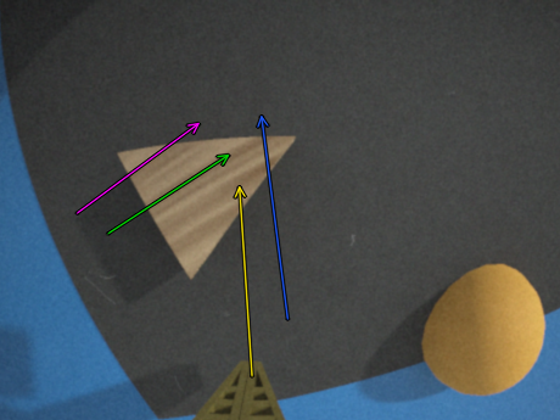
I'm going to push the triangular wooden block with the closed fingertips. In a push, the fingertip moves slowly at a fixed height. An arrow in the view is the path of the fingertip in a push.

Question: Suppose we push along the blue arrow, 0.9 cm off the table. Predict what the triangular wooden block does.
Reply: It slides, and turns counterclockwise by about 35° (seen from above).

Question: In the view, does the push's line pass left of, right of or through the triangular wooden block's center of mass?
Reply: Right of it

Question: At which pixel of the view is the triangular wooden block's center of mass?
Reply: (206, 185)

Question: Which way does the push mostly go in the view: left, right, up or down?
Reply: up
